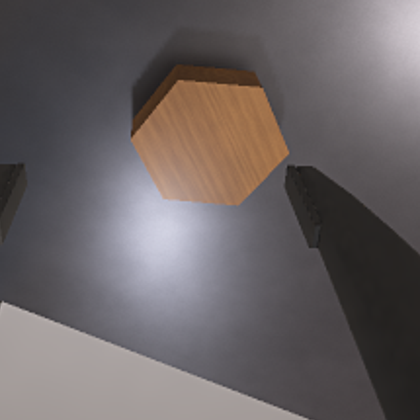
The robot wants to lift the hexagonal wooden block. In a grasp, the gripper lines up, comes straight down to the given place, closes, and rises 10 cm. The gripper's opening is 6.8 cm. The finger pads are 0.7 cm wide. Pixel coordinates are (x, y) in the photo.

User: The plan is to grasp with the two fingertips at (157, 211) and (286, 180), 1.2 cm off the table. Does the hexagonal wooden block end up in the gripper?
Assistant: No
